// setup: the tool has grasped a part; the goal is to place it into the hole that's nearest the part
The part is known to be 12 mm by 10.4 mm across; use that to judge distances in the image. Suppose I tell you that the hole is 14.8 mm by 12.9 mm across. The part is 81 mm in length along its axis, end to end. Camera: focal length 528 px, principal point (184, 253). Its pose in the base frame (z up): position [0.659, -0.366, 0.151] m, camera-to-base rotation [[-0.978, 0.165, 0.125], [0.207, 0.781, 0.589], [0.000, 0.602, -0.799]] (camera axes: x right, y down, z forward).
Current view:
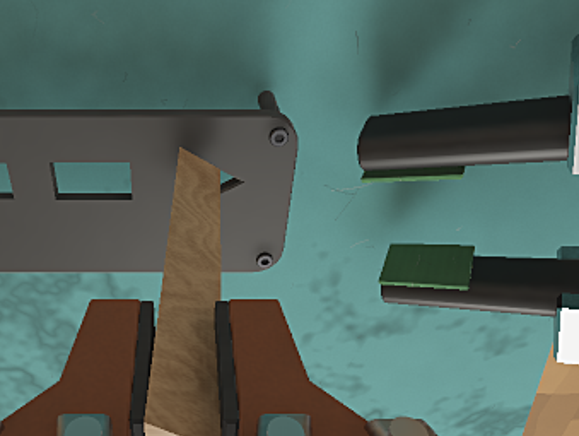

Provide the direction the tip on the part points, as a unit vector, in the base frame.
[-0.05, 0.01, -1.00]

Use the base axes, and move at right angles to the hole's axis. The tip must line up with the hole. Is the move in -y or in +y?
+y

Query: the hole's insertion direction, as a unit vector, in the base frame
[0.00, 0.00, -1.00]

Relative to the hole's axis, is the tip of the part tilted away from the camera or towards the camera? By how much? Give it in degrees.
0 degrees

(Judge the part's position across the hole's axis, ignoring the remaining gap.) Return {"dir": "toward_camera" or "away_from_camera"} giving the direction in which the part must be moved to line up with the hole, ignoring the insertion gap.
{"dir": "away_from_camera"}

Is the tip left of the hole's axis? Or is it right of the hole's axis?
left

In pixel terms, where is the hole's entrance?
(209, 181)

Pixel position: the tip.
(193, 168)

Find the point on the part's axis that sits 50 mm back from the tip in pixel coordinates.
(183, 297)

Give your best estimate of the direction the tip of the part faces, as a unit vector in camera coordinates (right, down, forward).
[0.05, -0.60, 0.80]

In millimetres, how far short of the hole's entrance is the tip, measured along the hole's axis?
3.3 mm

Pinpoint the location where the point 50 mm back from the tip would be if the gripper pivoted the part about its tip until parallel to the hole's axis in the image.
(196, 298)

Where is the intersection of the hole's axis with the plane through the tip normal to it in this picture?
(209, 188)
